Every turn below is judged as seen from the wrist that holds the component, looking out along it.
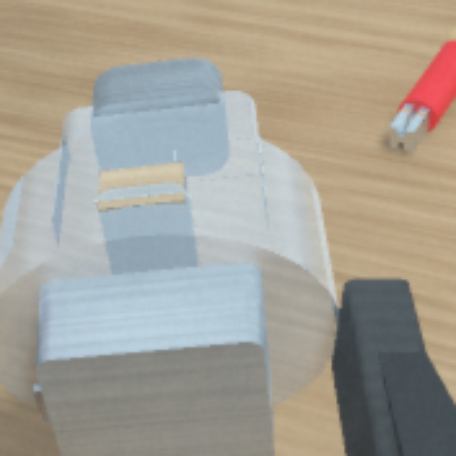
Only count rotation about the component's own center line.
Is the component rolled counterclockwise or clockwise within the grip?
Counterclockwise
